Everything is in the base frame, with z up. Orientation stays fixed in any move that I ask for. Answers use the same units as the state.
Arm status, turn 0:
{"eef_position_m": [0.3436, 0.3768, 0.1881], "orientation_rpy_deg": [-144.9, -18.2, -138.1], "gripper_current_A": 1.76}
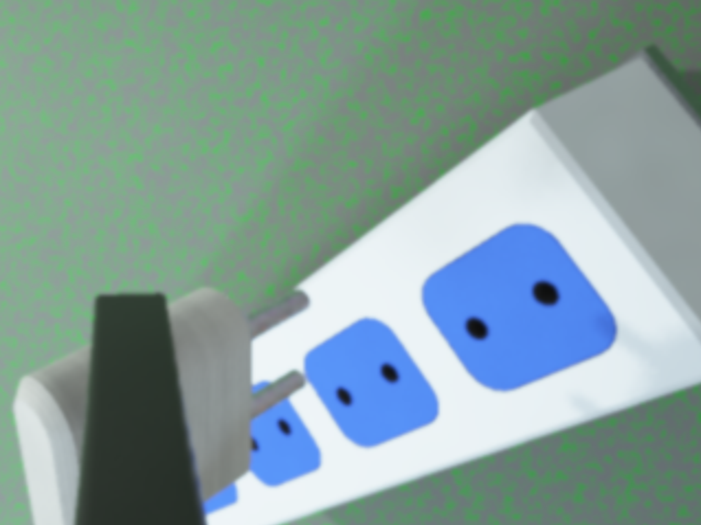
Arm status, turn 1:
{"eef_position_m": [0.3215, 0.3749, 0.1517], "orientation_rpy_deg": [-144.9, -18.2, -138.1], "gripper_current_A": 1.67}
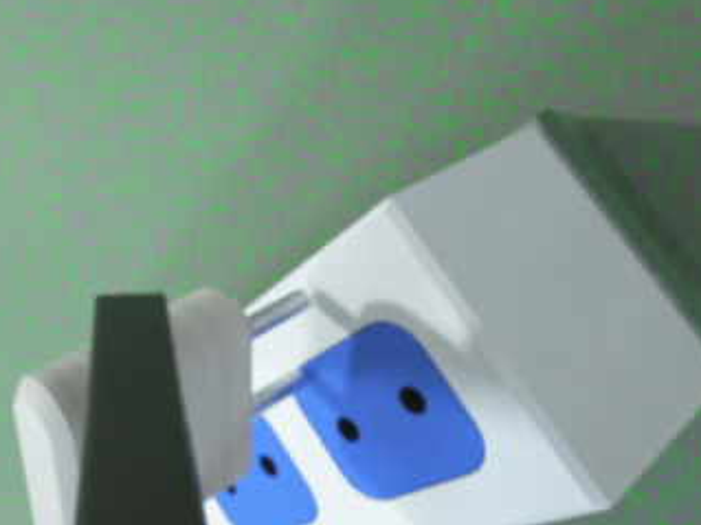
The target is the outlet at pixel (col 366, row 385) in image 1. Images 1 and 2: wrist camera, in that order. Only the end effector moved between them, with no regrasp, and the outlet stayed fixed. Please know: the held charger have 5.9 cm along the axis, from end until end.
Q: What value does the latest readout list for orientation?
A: [-144.9, -18.2, -138.1]
